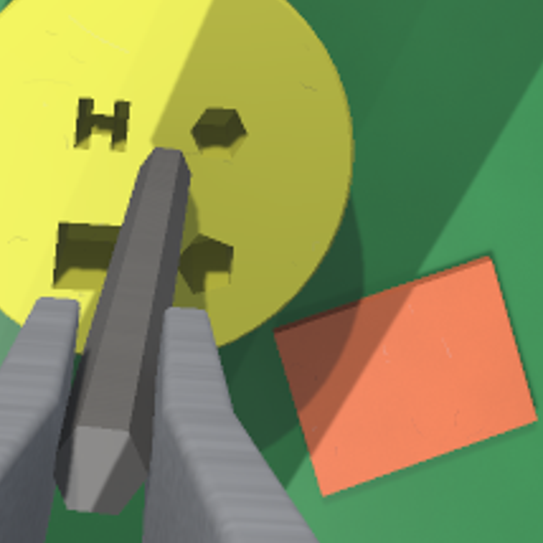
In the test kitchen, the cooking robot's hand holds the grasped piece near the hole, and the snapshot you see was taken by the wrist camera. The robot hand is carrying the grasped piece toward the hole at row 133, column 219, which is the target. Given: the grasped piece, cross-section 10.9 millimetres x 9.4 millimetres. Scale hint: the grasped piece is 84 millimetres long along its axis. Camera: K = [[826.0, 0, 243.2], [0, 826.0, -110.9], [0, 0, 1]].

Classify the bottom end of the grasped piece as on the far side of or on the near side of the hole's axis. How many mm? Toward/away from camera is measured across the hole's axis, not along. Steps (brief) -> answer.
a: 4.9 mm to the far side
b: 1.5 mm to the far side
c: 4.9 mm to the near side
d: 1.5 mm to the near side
Leading end at (165, 170), hole at (219, 133)
Gap along the axis ≈ 5.8 mm
Pushed straight in, it lands at (165, 160)
Its miss has a component of 22.7 px to the far side
Scale that way ≈ 4.59 px/mm
Offset = 22.7 / 4.59 = 4.9 mm
So: a
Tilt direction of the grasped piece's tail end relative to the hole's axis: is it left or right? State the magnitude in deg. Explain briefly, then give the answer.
Leading end at (165, 170)
50 mm back along its center line: (136, 300)
If it were straight, that would be at (161, 291)
The difference has a component of 25.6 px left
At about 6.81 px/mm, that's 25.6 / 6.81 = 3.8 mm
Its tail end leans asin(3.8 / 50) = 4° that way, so its leading end points right
So: left, 4 deg
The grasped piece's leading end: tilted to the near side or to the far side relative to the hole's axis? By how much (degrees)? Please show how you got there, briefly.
If it were straight, the grasped piece would be seen about 20° from end-on
It's seen about 22° from end-on
Its tail end leans 22 - 20 = 2° to the far side, so its leading end points to the near side
So: near side, 2 deg
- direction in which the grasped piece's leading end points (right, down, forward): [-0.01, -0.05, 1.00]
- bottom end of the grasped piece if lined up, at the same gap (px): (220, 142)
